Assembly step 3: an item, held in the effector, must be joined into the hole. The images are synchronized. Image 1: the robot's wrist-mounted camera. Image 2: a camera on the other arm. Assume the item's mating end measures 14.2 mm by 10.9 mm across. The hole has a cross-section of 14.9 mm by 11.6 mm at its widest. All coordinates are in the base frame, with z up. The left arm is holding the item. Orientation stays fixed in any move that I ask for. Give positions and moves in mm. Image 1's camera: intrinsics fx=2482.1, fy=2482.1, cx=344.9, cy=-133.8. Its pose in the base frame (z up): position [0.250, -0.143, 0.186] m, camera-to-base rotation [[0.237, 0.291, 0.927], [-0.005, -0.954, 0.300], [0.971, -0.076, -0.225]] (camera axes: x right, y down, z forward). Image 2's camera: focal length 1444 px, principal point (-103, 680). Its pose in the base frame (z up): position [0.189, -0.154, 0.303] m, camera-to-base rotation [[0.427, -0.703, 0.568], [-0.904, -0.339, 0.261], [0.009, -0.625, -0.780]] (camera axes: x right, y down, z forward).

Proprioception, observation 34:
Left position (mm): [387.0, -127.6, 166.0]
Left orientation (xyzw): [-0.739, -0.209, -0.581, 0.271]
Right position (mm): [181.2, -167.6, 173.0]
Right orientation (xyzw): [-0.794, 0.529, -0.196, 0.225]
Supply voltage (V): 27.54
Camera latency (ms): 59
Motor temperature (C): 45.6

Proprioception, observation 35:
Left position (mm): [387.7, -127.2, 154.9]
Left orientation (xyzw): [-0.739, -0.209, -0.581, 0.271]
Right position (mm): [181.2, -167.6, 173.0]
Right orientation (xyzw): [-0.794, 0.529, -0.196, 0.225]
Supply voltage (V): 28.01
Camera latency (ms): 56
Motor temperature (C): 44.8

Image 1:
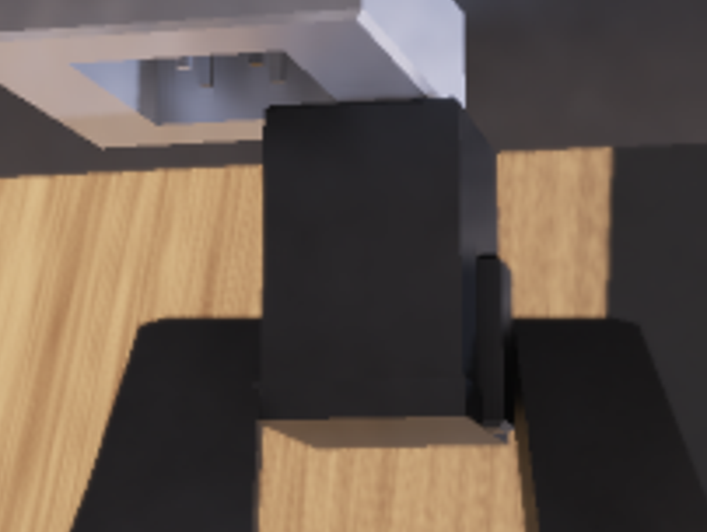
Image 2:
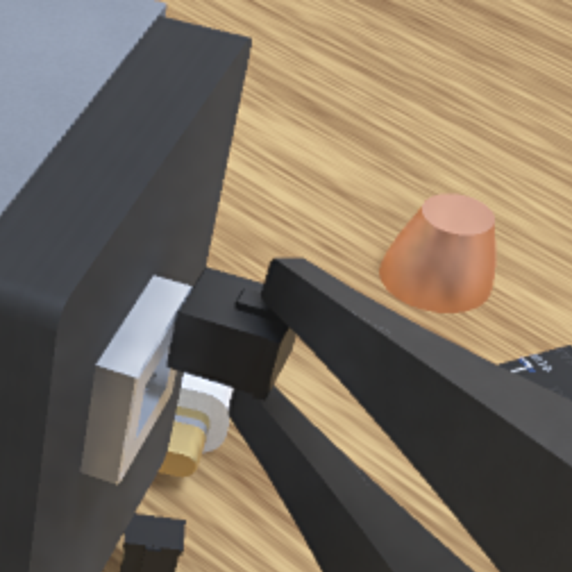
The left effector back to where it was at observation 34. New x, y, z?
[387.0, -127.6, 166.0]
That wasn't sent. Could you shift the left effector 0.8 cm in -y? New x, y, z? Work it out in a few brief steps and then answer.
Now at [387.7, -127.2, 154.9]
Move by [0.0, -8.0, 0.0]
x: 387.7 + 0.0 = 387.7
y: -127.2 - 8.0 = -135.2
z: 154.9 + 0.0 = 154.9
Final answer: [387.7, -135.2, 154.9]
